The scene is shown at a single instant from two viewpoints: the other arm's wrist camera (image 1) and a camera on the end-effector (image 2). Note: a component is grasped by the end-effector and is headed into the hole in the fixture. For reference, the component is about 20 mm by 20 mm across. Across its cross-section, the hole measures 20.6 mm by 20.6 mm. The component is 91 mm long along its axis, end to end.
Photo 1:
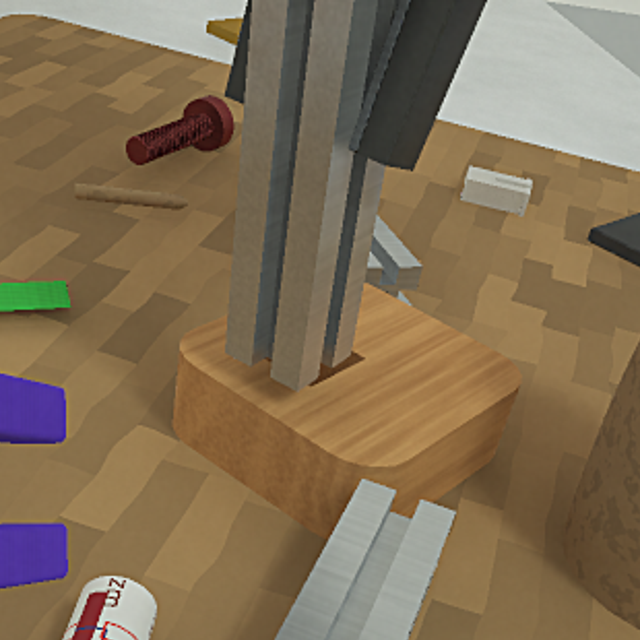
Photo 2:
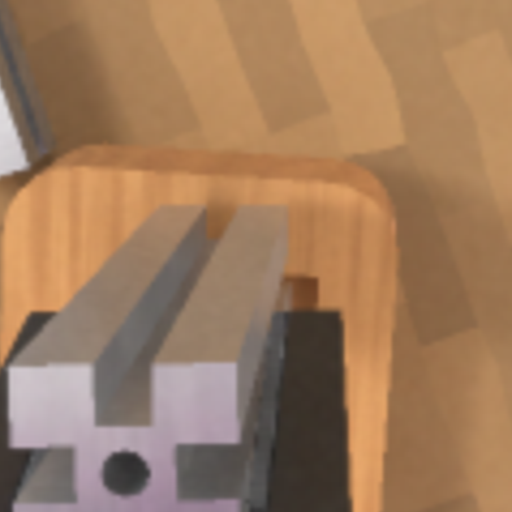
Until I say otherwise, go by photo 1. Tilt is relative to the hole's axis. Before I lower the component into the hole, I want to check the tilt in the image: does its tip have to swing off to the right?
No
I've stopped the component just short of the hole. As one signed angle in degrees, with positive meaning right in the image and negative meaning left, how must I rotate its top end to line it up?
2°
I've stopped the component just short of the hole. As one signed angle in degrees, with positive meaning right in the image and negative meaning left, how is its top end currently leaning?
-2°
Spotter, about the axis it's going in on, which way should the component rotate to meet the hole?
Clockwise
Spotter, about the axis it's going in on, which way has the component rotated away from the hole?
Counterclockwise
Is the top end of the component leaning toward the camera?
Yes
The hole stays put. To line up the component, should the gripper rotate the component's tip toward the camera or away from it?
Rotate the tip 3° toward the camera.
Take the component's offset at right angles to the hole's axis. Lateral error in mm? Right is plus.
-3.8 mm
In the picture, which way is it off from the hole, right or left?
left
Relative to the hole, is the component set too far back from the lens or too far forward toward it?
Too far forward toward the lens, 12.9 mm.
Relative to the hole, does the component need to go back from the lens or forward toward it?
Back from the lens, 12.9 mm.
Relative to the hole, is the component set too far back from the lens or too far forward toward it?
Too far forward toward the lens, 12.9 mm.
